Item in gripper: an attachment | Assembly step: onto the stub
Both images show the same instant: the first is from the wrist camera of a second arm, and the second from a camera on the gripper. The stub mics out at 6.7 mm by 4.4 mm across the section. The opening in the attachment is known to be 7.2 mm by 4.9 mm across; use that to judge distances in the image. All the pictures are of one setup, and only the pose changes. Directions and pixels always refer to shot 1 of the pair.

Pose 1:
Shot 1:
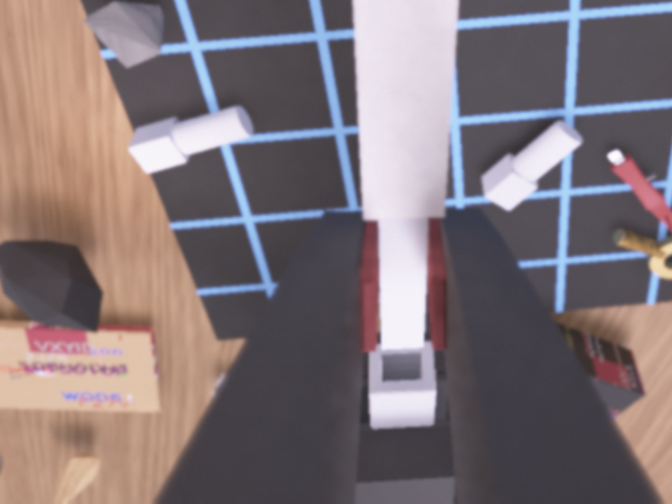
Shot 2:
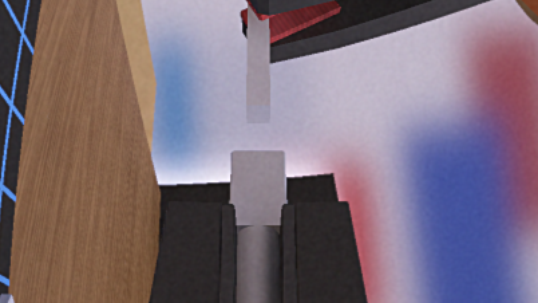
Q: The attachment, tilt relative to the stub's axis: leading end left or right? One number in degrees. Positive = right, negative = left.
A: 0
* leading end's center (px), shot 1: (402, 366)
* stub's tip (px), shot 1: (402, 335)
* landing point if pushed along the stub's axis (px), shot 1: (402, 335)

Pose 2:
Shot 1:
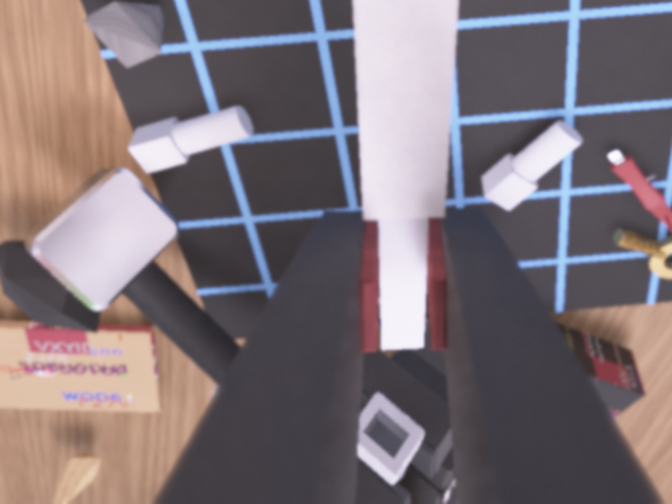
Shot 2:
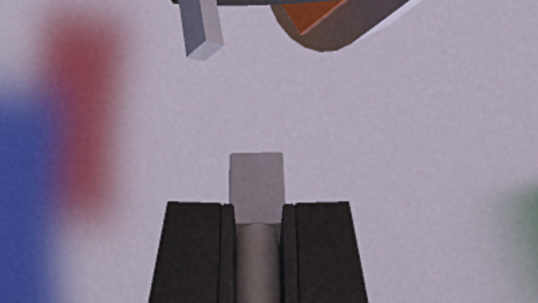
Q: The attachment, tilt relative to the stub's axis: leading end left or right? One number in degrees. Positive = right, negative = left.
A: 2
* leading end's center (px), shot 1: (386, 433)
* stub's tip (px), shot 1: (402, 335)
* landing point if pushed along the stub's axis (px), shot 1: (384, 364)

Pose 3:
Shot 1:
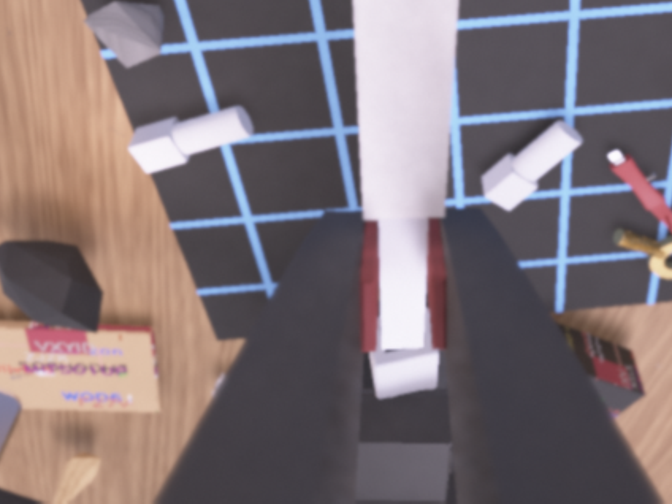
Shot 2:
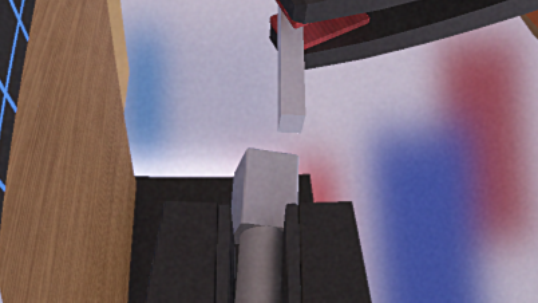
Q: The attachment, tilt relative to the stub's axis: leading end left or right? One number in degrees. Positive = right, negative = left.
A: -1
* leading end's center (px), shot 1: (402, 335)
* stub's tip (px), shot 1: (402, 335)
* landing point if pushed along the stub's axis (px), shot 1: (402, 310)
